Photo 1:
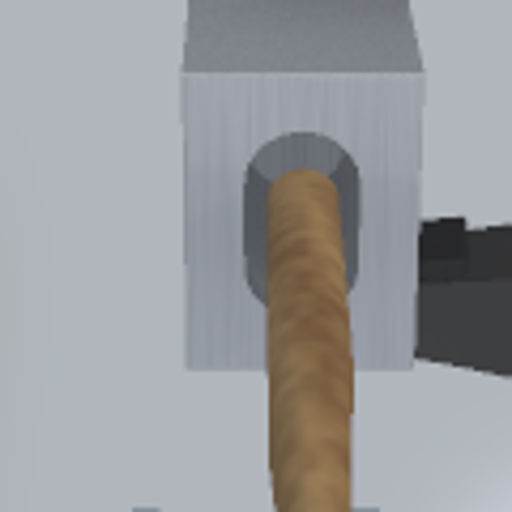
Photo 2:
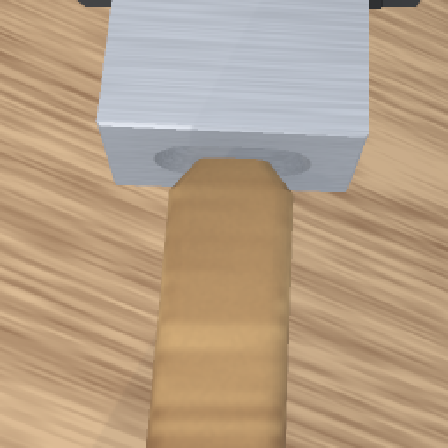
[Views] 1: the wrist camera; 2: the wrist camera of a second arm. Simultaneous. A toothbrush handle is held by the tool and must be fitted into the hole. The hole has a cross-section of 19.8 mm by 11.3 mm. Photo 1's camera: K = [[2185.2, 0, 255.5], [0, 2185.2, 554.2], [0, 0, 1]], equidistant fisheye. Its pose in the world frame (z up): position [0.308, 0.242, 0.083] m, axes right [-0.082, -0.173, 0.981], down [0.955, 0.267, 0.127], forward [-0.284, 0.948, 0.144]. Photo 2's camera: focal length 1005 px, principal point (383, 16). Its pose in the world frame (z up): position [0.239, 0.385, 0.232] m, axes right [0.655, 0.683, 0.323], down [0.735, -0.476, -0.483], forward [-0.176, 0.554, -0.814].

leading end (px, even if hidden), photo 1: (301, 227)
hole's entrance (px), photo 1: (301, 226)
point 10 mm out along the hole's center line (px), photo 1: (303, 268)
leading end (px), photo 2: (233, 163)
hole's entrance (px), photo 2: (233, 162)
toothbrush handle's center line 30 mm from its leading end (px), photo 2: (218, 417)
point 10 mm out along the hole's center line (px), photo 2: (228, 240)
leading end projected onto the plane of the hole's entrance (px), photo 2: (233, 162)
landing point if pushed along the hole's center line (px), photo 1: (301, 226)
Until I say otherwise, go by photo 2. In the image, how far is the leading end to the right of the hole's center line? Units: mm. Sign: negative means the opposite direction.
0.0
